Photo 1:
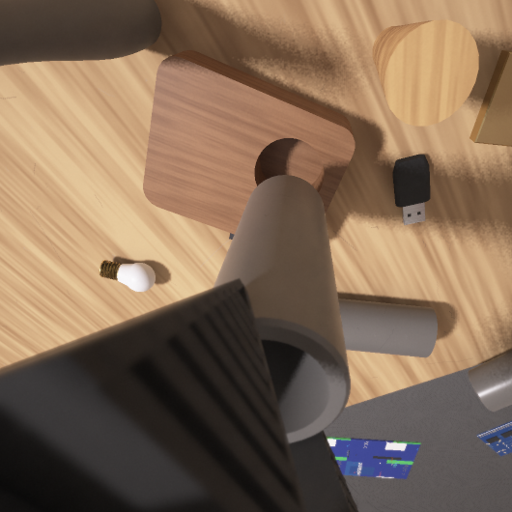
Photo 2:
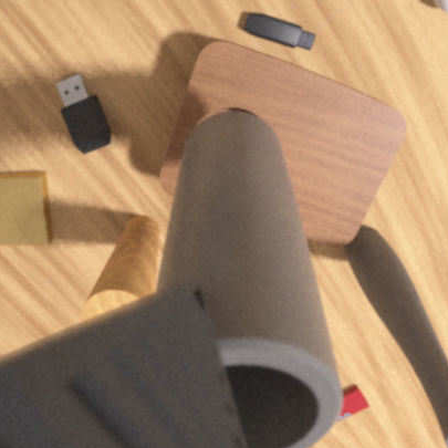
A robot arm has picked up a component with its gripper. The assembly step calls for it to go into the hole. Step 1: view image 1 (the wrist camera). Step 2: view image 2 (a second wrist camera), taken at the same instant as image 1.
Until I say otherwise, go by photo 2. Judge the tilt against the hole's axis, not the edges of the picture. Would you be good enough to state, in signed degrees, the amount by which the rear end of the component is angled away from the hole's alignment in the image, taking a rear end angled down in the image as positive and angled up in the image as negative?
+6.4°
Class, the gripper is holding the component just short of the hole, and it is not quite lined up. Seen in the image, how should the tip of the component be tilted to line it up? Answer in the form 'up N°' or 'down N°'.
down 6.4°
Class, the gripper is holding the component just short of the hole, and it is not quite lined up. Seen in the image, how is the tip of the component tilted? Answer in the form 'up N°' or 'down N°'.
up 6.4°
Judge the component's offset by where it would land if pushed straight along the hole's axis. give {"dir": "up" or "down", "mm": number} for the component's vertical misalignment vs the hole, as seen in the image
{"dir": "up", "mm": 5}
